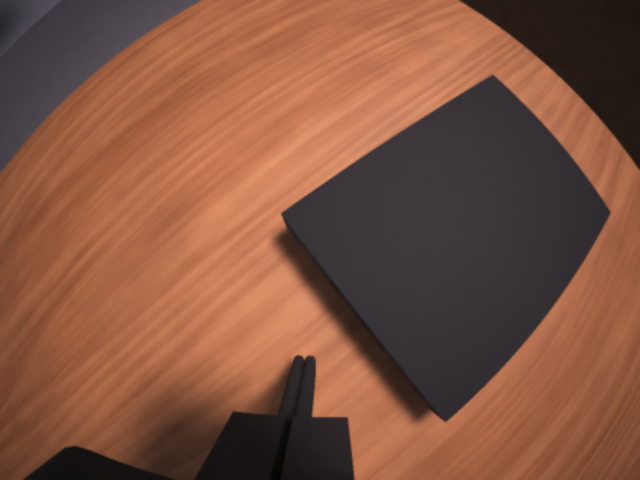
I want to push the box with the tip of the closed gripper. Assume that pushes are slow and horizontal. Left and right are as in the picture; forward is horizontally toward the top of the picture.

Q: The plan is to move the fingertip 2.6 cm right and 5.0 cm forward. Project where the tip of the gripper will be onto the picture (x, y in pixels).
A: [358, 265]

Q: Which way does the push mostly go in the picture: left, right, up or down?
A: up

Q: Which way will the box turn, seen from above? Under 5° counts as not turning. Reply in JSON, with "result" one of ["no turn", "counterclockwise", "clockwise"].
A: {"result": "clockwise"}
